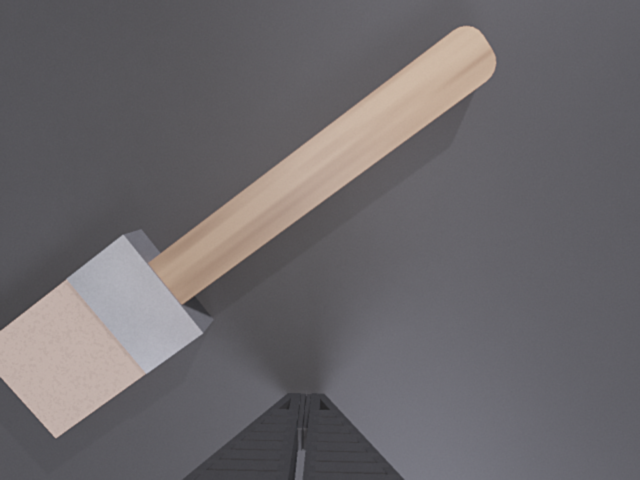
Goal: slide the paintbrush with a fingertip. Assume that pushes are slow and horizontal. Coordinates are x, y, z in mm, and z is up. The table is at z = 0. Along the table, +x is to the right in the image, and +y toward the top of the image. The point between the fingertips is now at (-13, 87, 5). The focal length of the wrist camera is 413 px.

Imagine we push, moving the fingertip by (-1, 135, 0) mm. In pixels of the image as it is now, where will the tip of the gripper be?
(299, 14)

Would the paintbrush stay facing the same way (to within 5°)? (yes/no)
no
